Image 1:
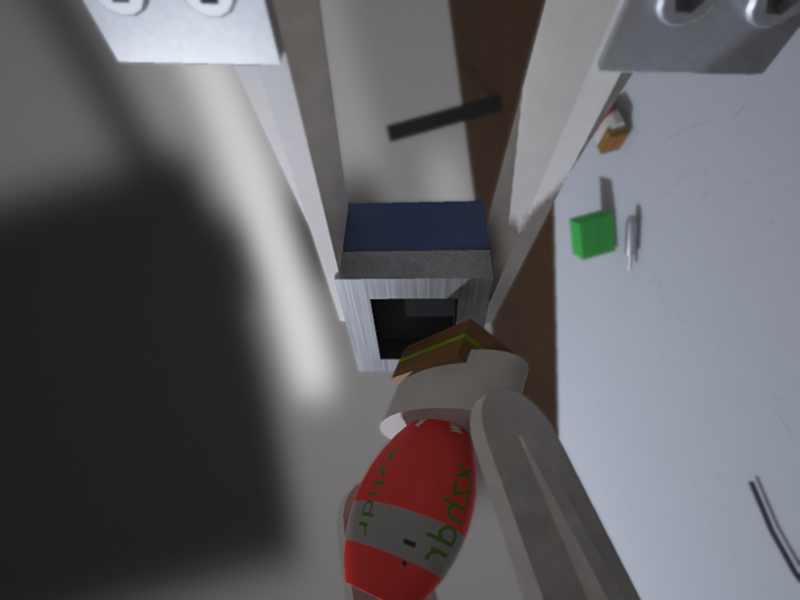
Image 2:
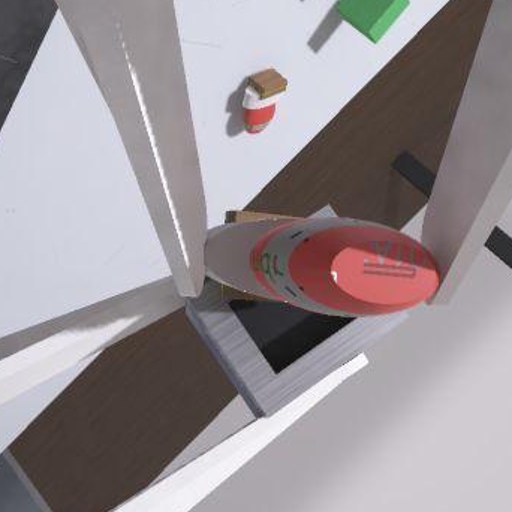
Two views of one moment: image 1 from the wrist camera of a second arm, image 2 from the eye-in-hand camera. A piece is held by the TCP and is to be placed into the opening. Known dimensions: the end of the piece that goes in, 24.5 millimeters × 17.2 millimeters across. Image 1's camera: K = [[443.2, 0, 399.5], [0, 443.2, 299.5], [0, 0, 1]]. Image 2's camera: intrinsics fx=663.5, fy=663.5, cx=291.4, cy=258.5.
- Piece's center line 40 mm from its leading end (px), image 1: [396, 540]

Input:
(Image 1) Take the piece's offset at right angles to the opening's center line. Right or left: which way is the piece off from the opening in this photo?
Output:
It's off to the right.

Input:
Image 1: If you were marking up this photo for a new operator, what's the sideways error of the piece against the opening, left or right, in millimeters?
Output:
Right, 11 mm
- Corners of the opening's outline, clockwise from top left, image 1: [369, 298], [458, 298], [452, 359], [380, 359]
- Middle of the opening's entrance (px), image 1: [415, 332]

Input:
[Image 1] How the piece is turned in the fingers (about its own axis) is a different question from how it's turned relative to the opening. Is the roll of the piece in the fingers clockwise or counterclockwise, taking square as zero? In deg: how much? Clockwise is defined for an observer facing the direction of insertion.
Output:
Clockwise, 4°
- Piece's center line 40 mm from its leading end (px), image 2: [358, 268]

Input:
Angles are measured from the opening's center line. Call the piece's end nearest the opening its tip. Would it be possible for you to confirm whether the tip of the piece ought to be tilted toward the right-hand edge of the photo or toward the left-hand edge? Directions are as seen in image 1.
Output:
It ought to be tilted toward the left-hand edge.

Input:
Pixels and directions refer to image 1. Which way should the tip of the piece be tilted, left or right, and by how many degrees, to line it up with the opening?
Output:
Left, 21 degrees
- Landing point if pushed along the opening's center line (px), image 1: [463, 332]
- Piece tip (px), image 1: [464, 353]

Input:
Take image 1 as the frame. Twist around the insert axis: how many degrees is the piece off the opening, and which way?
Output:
37°, clockwise

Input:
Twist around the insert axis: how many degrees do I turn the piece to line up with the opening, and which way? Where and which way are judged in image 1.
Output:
37°, counterclockwise
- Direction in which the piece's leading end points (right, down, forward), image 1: [0.38, -0.75, 0.54]
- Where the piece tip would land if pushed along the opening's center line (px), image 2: [272, 264]
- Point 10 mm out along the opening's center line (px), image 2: [307, 297]
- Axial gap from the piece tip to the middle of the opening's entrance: 6 mm
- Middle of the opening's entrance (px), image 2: [300, 306]
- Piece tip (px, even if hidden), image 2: [275, 257]

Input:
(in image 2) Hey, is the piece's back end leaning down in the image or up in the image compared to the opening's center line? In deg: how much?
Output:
Down, 16°
